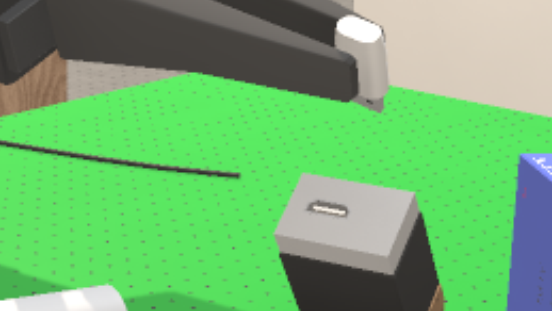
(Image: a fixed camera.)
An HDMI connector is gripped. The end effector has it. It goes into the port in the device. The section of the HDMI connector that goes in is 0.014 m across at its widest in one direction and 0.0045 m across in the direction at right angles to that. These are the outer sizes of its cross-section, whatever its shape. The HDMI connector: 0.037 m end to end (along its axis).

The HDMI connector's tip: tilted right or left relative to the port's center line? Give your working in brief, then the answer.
Tip at (366, 102)
30 mm back along its center line: (360, 43)
If it were straight, that would be at (350, 41)
The difference has a component of 9.1 px right
At about 3.06 px/mm, that's 9.1 / 3.06 = 3.0 mm
Its back end leans asin(3.0 / 30) = 6° that way, so its tip points left
Final answer: left

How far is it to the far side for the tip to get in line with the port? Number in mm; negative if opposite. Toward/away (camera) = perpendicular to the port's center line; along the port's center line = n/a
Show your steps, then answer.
Tip at (366, 102), port at (328, 208)
Gap along the axis ≈ 10.6 mm
Pushed straight in, it lands at (371, 122)
Its miss has a component of 71.6 px to the far side
Scale that way ≈ 2.2 px/mm
Offset = 71.6 / 2.2 = 32.5 mm
Final answer: -32.5
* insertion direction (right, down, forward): [0.29, 0.67, 0.68]
